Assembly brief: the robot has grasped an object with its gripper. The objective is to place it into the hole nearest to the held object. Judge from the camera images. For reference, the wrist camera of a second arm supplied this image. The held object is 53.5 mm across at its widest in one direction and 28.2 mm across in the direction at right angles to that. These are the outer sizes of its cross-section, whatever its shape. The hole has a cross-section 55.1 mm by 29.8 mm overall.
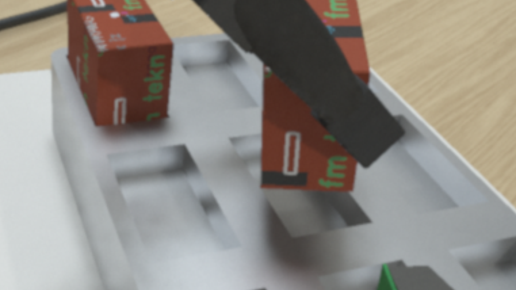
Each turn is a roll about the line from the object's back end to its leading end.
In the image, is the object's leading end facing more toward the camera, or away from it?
away

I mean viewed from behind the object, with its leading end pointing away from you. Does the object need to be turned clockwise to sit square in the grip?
no
